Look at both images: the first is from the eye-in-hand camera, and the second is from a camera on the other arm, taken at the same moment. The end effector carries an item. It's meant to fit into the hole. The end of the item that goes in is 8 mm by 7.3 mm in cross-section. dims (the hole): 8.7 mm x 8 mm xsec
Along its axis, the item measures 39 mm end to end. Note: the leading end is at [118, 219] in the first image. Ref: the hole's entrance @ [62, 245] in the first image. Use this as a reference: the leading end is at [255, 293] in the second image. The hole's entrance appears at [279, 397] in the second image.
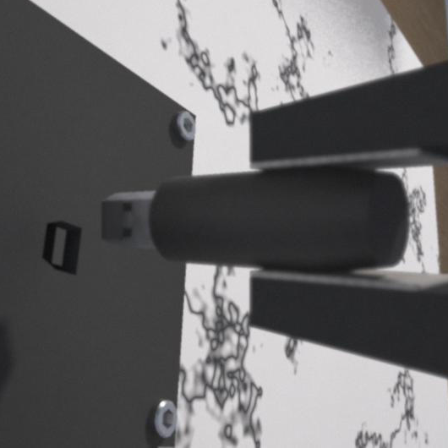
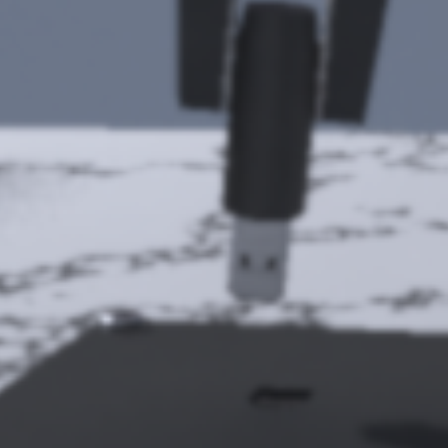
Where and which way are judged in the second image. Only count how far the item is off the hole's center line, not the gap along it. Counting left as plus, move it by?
-2.7 mm
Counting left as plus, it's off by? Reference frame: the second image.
2.7 mm
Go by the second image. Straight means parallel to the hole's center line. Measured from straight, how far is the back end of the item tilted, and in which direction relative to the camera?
4.4°, toward the camera
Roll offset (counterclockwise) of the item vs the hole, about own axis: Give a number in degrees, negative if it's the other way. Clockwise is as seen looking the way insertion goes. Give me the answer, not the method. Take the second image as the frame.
15.8
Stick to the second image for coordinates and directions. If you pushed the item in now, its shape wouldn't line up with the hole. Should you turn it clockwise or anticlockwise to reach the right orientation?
Turn it clockwise.
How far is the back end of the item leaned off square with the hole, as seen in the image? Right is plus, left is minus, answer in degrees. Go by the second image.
7.1°
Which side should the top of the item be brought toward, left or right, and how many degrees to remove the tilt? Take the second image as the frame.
Left, 7.1°
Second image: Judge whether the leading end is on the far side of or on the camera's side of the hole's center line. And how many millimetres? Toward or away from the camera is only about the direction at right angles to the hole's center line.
1.9 mm to the camera's side
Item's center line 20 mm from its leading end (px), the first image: [228, 219]
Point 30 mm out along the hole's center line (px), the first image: [208, 225]
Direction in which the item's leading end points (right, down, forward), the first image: [-0.69, 0.00, 0.73]
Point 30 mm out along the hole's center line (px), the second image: [270, 185]
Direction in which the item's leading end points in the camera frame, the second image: [-0.09, 0.95, 0.29]
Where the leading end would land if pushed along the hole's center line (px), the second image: [260, 402]
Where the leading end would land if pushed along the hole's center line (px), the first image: [52, 231]
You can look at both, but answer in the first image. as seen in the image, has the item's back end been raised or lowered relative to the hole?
it's been lowered.
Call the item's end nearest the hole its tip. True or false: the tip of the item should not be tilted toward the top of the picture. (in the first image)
True
